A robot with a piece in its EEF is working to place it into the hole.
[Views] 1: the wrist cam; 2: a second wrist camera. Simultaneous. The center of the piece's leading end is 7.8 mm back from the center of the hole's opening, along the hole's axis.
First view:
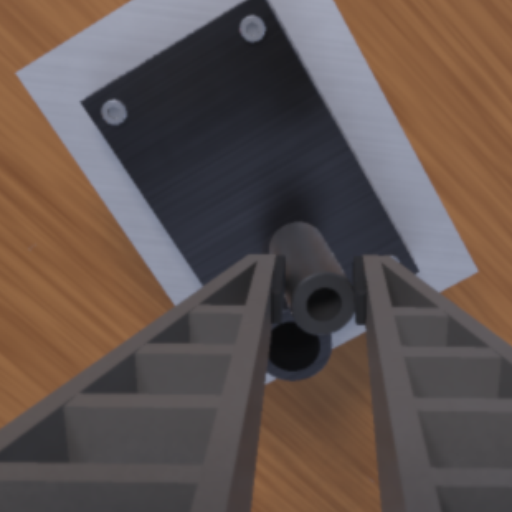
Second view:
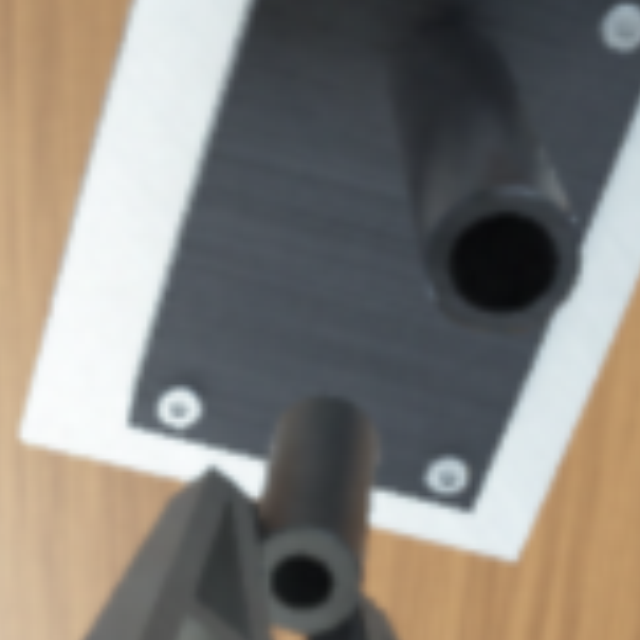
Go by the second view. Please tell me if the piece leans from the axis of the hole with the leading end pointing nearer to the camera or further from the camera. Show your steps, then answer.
If it were straight, the piece would be seen about 30° from end-on
It's seen about 25° from end-on
Its rear end leans 30 - 25 = 5° nearer to the camera, so its leading end points further from the camera
Answer: further
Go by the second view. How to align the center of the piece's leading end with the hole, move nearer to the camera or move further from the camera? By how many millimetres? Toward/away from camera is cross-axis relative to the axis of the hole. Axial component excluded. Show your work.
The second view: leading end at (325, 443), hole at (503, 263)
The first view: leading end at (297, 249), hole at (292, 346)
Let g be the gap along the axis, d the offset away from the second view's camera, and s the offset to the right in the second view
s ≈ -18.1 mm
In the second view it looks 10.6 mm out along the axis: 0.42 g + 0.9 d + 0.12 s = 10.6
In the first view it looks -15.7 mm out along the axis: 0.42 g - 0.49 d + 0.76 s = -15.7
Solving: g = 7.7 mm, d = 10.6 mm
Answer: nearer, 10.6 mm
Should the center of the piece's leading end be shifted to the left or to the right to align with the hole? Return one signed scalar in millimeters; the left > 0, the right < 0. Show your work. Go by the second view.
Leading end at (325, 443), hole at (503, 263)
Gap along the axis ≈ 7.8 mm
Pushed straight in, it lands at (322, 401)
Its miss has a component of 202.3 px to the left
Scale that way ≈ 11.17 px/mm
Offset = 202.3 / 11.17 = 18.1 mm
Answer: -18.1
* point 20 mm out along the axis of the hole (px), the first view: (293, 399)
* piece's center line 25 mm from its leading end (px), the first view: (323, 304)
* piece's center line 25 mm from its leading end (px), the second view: (301, 582)
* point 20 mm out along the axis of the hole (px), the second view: (534, 367)
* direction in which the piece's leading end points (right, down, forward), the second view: [0.07, -0.50, 0.86]
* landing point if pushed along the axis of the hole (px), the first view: (296, 235)
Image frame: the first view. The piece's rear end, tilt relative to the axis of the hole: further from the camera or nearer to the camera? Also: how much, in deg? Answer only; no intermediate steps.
nearer, 1°
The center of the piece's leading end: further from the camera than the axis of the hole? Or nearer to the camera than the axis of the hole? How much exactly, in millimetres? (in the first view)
nearer, 21.0 mm
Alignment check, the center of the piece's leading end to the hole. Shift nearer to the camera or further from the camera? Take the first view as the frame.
further
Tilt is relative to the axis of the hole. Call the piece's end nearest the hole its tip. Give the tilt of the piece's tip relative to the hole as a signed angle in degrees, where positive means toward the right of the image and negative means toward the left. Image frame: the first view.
-8°
